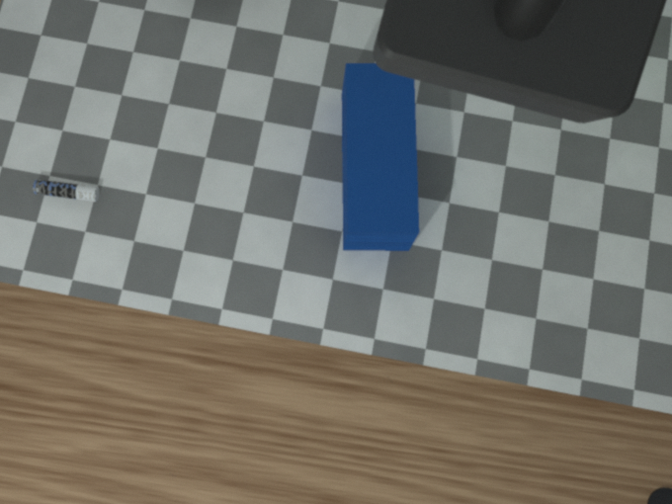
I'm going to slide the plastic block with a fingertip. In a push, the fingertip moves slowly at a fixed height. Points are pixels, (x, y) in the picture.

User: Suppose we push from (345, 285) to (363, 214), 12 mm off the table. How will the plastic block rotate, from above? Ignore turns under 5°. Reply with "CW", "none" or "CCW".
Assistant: none
